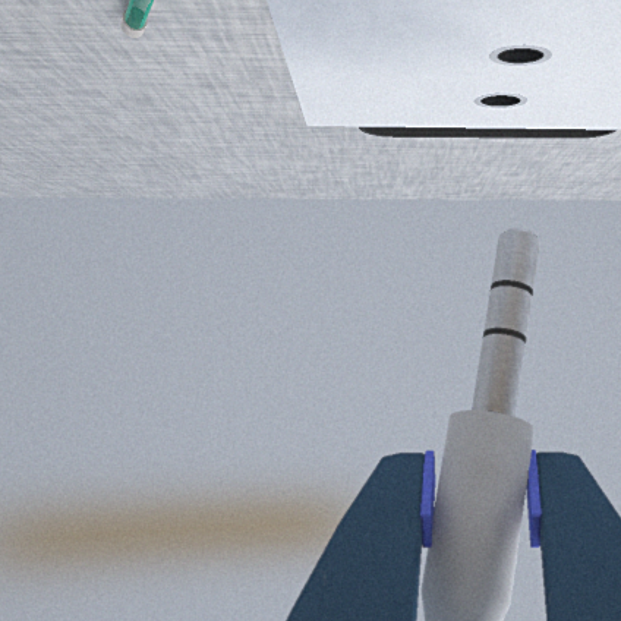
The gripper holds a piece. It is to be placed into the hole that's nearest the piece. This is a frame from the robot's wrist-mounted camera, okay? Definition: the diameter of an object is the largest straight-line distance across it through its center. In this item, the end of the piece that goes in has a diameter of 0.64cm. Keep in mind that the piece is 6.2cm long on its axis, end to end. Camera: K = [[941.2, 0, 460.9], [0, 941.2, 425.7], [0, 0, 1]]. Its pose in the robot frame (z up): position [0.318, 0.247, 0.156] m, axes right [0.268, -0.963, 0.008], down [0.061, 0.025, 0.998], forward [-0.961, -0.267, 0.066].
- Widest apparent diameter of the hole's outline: 47 px
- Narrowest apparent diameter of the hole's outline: 15 px
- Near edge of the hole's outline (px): [520, 47]
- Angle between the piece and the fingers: 41°
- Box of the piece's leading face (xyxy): [505, 227, 534, 241]
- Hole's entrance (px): [520, 55]
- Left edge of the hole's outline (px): [497, 56]
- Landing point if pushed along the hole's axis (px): [519, 56]
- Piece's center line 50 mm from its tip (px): [470, 562]
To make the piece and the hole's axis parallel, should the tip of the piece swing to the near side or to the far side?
Near side
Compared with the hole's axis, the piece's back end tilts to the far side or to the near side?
Near side
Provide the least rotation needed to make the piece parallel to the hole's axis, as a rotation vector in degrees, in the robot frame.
[14, -15, 0]
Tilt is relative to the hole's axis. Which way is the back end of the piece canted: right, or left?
It's canted left.
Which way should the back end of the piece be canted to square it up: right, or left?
It should be canted right.
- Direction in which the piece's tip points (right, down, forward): [0.15, -0.95, 0.26]
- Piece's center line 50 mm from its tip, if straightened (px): [521, 561]
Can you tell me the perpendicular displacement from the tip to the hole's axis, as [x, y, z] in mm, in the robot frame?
[0.3, 0.0, 0.0]
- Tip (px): [520, 234]
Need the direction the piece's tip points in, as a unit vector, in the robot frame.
[-0.26, -0.24, -0.93]
